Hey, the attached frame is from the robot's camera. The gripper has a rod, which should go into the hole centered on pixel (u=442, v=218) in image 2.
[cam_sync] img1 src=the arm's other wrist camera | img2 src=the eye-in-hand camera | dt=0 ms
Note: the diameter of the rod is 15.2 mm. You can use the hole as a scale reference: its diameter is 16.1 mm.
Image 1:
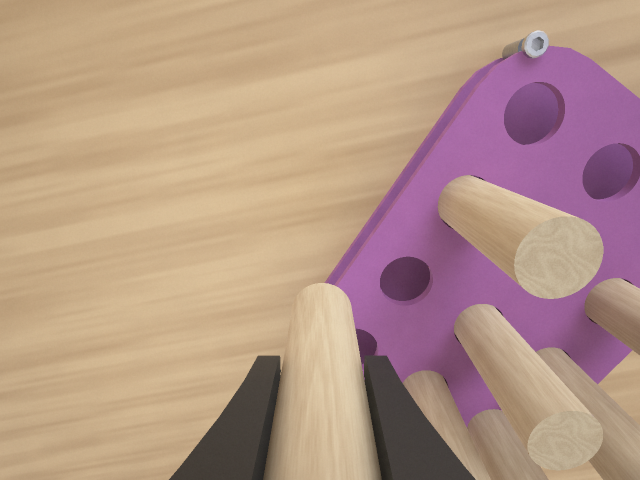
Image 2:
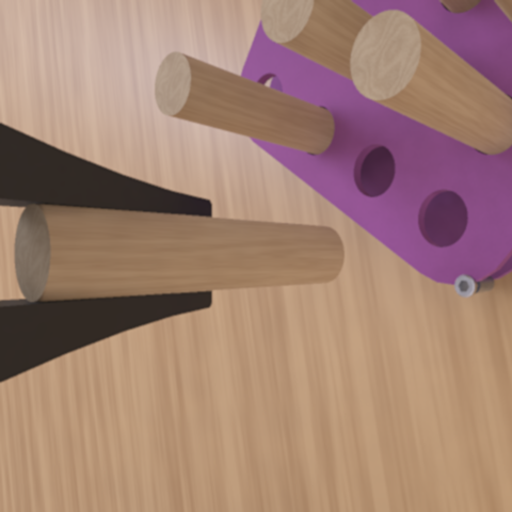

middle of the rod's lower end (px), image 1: (321, 311)
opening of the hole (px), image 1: (353, 350)
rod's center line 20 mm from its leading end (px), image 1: (322, 352)
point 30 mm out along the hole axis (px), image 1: (362, 418)
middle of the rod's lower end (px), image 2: (323, 254)
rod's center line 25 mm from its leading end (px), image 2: (236, 254)
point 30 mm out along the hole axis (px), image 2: (373, 208)
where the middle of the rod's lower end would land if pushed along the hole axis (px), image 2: (372, 254)
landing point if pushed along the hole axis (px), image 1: (321, 279)
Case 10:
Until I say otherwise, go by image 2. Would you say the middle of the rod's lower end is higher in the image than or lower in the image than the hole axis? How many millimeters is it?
12 mm lower
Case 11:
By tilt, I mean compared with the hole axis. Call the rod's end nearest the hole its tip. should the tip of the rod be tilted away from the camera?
yes
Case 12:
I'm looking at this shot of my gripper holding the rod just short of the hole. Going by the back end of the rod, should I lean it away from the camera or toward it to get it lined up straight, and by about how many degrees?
Toward the camera, 2°
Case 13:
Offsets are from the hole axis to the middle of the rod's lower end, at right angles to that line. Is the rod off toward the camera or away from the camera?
away from the camera
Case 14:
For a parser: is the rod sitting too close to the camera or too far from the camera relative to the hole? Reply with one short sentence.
It is too far from the camera.
